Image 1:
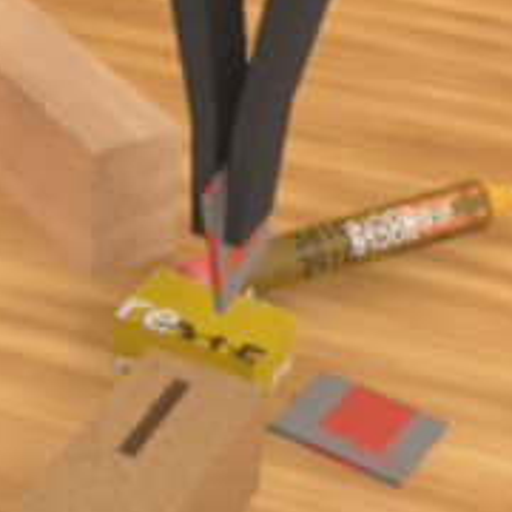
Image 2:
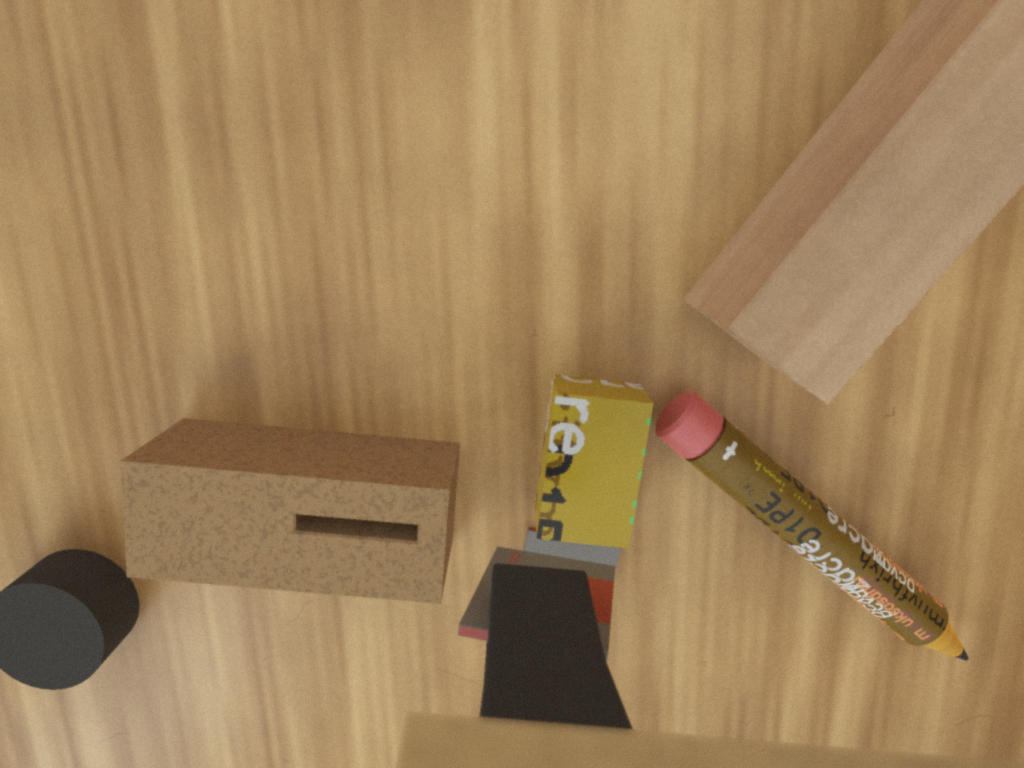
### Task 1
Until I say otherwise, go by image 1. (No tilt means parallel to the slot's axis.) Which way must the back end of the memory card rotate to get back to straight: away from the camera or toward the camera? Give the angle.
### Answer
Away from the camera, 8°
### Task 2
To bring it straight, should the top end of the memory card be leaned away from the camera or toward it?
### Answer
Lean it 8 degrees away from the camera.
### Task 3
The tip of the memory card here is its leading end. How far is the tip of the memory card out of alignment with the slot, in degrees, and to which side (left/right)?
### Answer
8 degrees, right
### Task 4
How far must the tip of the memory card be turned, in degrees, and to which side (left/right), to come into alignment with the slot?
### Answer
8 degrees, left
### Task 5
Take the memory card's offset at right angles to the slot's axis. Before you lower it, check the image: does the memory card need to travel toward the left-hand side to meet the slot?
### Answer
Yes
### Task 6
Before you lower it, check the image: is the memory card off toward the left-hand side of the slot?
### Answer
No
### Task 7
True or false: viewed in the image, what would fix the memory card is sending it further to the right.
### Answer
False
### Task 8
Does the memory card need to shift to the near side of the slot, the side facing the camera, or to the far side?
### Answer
near
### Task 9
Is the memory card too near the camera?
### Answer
No
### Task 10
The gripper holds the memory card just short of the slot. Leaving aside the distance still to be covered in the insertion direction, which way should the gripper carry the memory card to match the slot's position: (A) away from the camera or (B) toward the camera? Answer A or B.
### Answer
B
